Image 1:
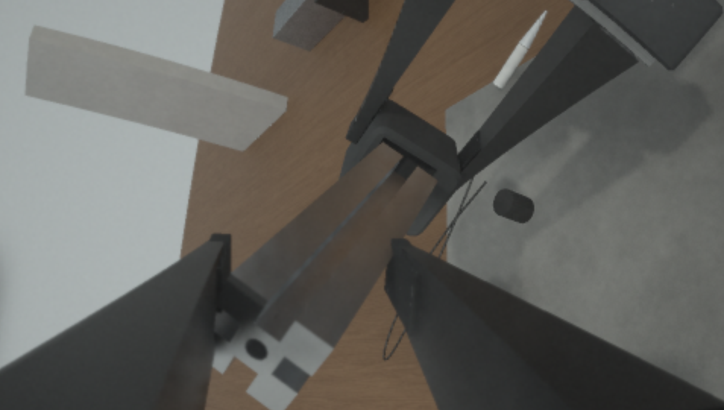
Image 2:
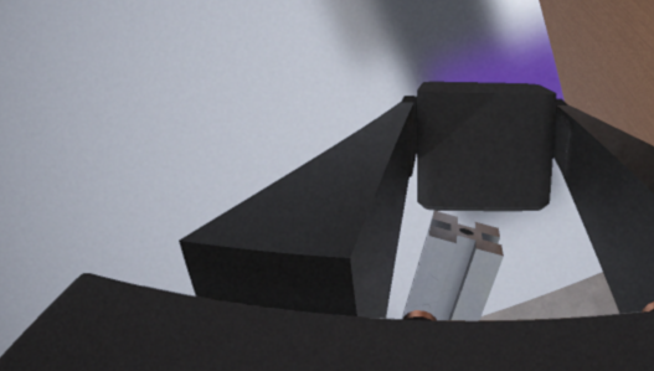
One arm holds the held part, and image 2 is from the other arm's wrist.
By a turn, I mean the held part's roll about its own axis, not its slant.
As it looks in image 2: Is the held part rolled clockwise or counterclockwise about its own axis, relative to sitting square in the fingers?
Counterclockwise
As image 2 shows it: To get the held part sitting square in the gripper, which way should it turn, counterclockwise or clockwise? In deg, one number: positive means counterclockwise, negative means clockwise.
-26
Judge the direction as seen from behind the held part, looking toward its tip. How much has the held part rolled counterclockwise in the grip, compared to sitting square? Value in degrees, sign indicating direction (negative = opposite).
-26
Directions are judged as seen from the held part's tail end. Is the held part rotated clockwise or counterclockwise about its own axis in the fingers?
Clockwise
